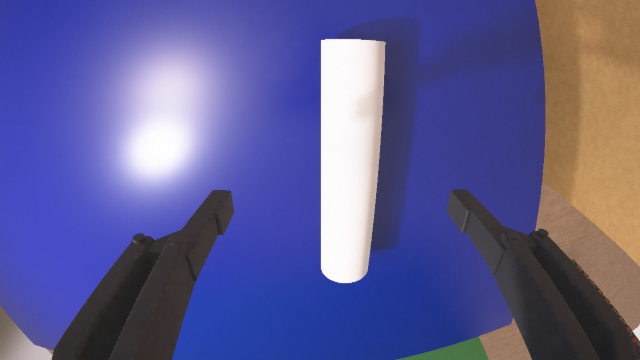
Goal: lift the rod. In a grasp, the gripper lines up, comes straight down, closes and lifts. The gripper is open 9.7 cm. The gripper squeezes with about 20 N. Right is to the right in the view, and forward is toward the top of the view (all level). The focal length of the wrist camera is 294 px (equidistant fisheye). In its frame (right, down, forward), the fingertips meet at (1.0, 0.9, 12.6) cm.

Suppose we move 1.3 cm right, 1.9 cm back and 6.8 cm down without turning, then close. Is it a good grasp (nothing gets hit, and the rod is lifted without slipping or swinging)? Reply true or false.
false

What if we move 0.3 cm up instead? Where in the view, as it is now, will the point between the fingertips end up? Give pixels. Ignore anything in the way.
(343, 204)

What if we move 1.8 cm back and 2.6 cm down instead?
(338, 207)

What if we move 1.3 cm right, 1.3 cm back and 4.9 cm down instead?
(358, 181)

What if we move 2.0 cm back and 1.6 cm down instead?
(339, 220)

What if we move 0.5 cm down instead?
(342, 196)

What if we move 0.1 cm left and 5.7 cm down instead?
(334, 156)

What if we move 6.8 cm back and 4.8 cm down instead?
(334, 253)

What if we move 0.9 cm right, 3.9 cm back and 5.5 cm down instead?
(348, 212)
